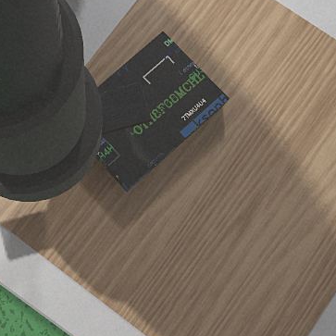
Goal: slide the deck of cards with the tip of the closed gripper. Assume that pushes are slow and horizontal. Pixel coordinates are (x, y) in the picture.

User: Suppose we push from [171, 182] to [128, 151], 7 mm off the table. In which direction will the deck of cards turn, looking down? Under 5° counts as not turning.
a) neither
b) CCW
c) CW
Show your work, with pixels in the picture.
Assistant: In the picture, it goes mostly left.
The center of mass is at [145, 111].
The push's line passes below the center of mass.
Pushing left, below the center of mass, turns it clockwise.
Answer: c
